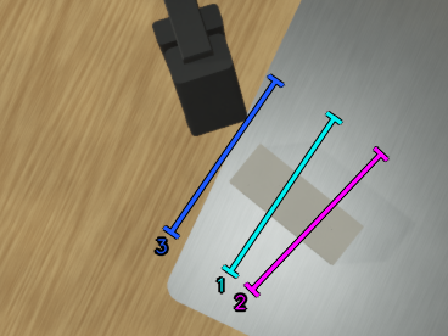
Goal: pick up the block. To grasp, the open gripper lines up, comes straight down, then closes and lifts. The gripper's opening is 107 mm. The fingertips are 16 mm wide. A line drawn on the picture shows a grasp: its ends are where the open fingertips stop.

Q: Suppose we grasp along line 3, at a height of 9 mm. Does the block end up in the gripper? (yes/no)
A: no
